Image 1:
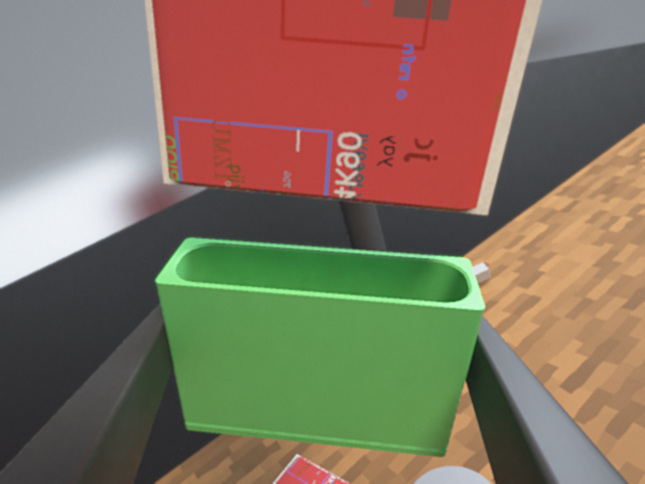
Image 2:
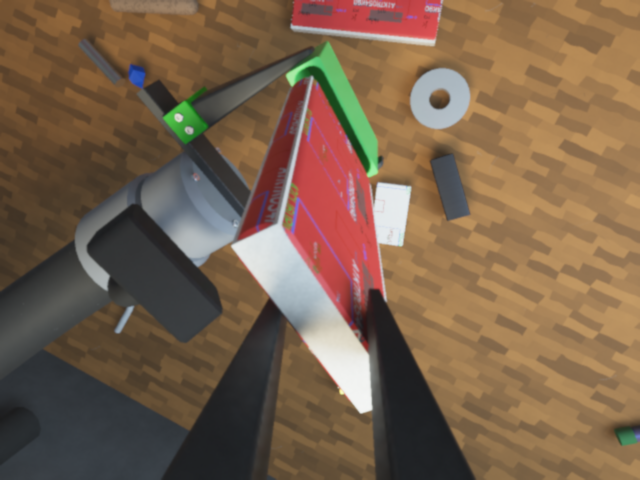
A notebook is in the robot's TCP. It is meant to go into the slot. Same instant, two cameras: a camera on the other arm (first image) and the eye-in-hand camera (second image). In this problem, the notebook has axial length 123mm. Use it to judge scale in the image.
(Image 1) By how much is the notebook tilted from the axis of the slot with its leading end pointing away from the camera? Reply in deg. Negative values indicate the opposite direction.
-3
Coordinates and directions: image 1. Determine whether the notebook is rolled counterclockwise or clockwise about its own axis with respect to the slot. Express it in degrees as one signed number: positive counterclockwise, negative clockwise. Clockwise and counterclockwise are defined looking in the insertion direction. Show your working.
Across its leading end, its midline runs from (173, 173) to (477, 202)
Matched to the slot, that would run from (173, 173) to (477, 202)
So it's rolled about 0°
=> 0
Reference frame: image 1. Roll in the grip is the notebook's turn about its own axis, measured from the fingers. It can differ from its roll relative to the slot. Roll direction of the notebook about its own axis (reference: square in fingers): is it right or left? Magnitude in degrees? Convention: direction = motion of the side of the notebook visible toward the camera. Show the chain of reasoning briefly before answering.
Across its leading end, its midline runs from (173, 173) to (477, 202)
Square in the fingers, that would run from (216, 154) to (471, 234)
So it's rolled about 30° right
=> Right, 30°
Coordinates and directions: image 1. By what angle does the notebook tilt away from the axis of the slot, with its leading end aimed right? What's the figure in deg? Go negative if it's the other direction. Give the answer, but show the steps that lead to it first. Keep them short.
Leading end at (322, 187)
30 mm back along its center line: (334, 9)
If it were straight, that would be at (326, 9)
The difference has a component of 7.9 px right
At about 6.39 px/mm, that's 7.9 / 6.39 = 1.2 mm
Its back end leans asin(1.2 / 30) = 2° that way, so its leading end points left
=> -2
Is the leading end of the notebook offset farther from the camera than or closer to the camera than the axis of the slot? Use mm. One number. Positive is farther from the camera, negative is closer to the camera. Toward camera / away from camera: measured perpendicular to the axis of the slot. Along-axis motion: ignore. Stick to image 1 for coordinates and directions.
+0.6
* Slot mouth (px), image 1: (319, 269)
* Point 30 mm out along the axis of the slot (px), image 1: (323, 127)
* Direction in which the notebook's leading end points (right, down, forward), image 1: [-0.06, 0.89, 0.46]
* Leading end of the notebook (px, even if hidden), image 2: (332, 138)
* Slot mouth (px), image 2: (334, 126)
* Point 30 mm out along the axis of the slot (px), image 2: (328, 148)
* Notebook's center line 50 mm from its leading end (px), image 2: (330, 186)
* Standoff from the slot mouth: 18.3 mm
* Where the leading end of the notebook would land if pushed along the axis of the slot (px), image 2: (335, 125)
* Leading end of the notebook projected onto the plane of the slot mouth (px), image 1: (320, 268)
